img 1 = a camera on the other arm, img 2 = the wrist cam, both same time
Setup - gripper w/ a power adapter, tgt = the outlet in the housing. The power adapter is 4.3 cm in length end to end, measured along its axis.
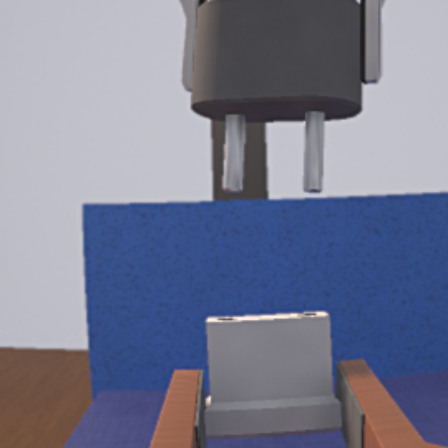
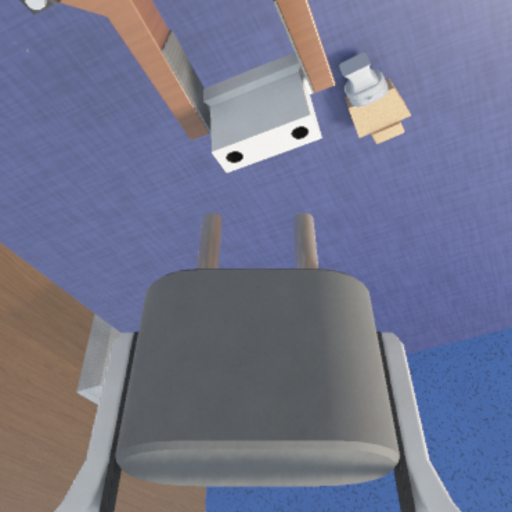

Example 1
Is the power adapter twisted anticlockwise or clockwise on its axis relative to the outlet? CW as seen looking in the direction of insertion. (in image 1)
Clockwise
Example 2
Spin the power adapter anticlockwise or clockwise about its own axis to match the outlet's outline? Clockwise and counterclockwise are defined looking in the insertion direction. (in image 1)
Anticlockwise
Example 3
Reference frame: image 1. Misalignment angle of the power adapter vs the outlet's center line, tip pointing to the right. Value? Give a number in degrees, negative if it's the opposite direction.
-5
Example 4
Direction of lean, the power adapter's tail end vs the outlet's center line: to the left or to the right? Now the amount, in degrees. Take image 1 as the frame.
5° right
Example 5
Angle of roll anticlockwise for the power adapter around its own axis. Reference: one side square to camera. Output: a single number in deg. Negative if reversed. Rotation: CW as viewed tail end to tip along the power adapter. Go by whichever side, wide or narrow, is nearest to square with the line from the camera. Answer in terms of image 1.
-19
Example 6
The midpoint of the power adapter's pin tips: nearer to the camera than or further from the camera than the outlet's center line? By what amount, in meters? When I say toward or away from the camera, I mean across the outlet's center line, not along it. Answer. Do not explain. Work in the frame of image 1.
0.009 m nearer
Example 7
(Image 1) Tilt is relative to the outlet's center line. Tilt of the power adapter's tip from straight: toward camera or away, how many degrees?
Away, 2°
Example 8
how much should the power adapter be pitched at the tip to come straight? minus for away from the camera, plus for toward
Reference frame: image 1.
+2°
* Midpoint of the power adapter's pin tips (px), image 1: (271, 192)
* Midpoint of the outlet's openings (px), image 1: (267, 317)
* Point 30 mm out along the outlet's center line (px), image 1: (260, 191)
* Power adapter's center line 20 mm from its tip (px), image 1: (275, 104)
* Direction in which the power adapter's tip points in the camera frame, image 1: [-0.04, 0.99, -0.15]
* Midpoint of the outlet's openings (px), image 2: (266, 145)
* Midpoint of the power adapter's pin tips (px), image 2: (257, 217)
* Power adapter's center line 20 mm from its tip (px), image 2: (257, 309)
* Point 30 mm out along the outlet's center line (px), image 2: (281, 240)
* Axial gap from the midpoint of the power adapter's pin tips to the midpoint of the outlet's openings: 0.029 m
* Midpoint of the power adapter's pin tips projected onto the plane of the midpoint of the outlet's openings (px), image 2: (246, 125)
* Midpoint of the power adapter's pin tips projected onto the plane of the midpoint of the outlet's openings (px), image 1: (278, 320)
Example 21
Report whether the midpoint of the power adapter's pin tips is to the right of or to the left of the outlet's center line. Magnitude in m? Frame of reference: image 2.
0.005 m left
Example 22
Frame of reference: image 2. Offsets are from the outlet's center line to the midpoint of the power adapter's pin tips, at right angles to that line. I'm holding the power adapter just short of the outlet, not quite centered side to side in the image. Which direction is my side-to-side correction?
Rightward.
